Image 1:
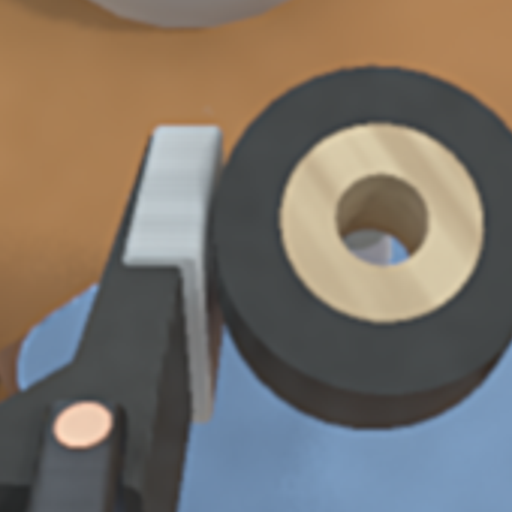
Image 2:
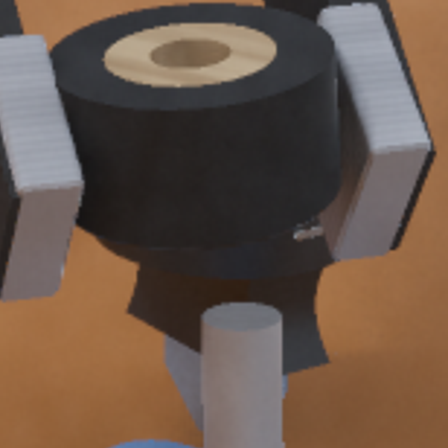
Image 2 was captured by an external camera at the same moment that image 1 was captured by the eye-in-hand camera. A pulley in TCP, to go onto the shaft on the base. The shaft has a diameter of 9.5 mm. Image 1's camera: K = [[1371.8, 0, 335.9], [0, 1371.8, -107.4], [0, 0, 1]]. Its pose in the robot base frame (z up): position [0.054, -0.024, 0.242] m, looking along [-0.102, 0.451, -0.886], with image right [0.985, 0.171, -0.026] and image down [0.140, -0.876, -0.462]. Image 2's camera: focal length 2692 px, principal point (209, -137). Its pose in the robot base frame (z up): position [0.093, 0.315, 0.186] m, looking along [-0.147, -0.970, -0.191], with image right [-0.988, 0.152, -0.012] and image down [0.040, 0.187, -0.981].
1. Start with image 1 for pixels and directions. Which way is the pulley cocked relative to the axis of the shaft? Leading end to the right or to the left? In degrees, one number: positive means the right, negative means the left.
-5

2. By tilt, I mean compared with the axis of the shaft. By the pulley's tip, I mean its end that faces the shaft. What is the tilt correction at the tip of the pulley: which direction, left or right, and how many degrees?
Right, 5°

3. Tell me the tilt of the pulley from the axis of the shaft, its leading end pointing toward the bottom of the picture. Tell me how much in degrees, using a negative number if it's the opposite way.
5

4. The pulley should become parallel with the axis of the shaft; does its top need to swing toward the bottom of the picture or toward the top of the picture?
Down

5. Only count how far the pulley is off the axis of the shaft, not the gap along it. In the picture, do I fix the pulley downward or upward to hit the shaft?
Fix it upward in the picture.

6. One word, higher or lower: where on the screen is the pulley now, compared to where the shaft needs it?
lower
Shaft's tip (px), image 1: (354, 212)
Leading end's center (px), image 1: (369, 272)
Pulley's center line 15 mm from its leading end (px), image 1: (380, 228)
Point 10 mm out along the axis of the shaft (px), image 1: (353, 190)
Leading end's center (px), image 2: (199, 191)
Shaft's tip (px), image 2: (241, 316)
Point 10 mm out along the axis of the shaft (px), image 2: (241, 235)
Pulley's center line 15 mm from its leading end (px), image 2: (191, 75)
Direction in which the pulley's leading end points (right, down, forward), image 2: [0.06, 0.95, 0.30]
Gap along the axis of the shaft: 13 mm
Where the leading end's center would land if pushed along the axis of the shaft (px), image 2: (200, 290)
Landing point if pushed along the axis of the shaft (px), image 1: (369, 294)
